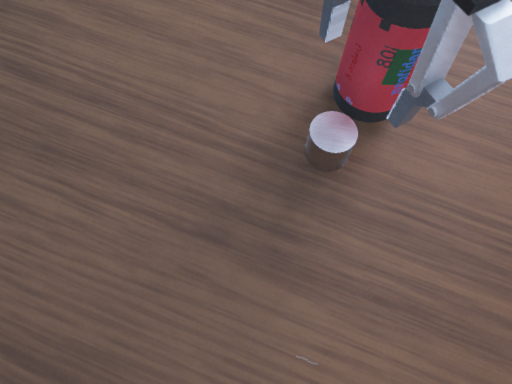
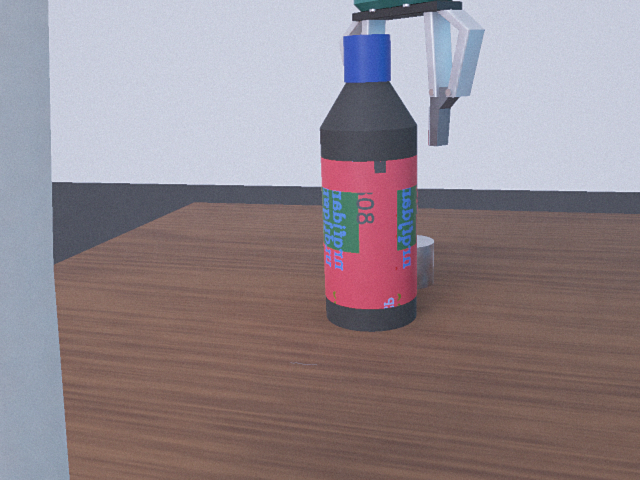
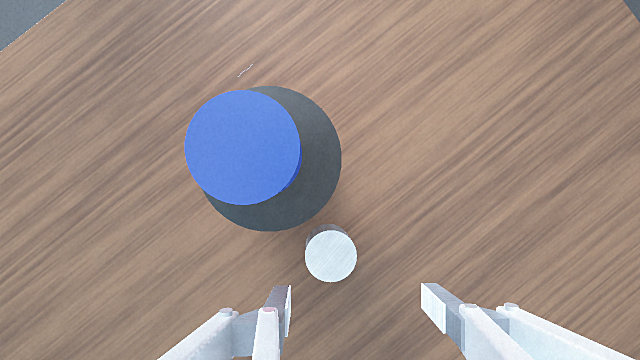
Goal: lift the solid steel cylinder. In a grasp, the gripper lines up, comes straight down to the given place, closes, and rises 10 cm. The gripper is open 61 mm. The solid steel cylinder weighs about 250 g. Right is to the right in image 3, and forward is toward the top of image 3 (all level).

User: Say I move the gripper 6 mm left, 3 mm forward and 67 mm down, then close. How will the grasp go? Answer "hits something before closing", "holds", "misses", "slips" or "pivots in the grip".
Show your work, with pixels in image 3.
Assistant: Open fingertips: (287, 256) and (377, 255)
Their height above the table: 38 mm
Way in: clear.
Between the pads: nothing. They close 6 mm short of it.
Answer: misses
